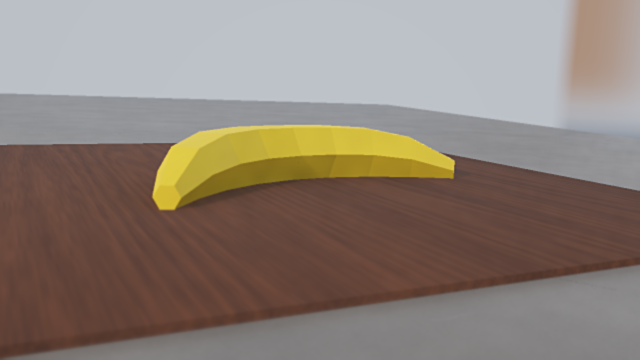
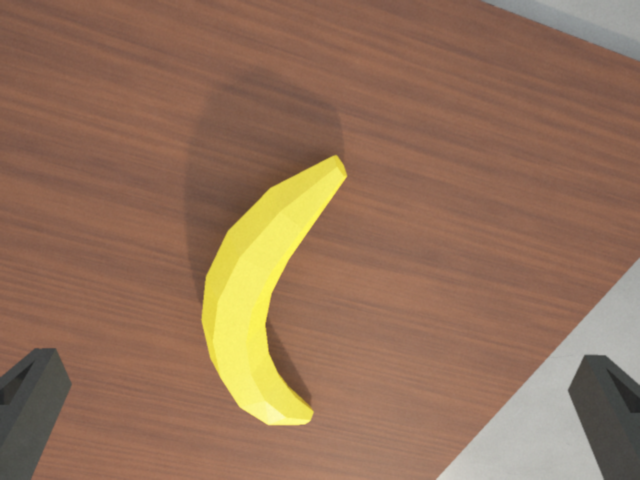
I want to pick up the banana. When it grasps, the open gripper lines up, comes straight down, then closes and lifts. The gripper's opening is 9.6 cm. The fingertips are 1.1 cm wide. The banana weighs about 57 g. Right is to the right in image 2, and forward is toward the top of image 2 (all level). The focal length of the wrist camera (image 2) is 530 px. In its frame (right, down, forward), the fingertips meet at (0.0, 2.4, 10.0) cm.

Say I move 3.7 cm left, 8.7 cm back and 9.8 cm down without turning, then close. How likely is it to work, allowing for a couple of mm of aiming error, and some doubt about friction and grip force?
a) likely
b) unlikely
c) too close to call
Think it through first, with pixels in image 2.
Open fingertips: (127, 314) and (347, 317)
Their height above the table: 0.8 cm
Way in: clear.
The fingers overlap it by 1.6 cm from their tips.
Width at the pads: 2.7 cm
Once gripped, the pads press on it about 5° from head-on.
Weight: about 57 g
Center of mass: (254, 321), 0.9 cm horizontally from the middle of where it's gripped
The pads can hold that.
Answer: a

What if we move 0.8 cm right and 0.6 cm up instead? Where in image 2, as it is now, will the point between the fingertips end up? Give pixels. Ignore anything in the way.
(362, 399)

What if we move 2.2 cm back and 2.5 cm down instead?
(320, 345)
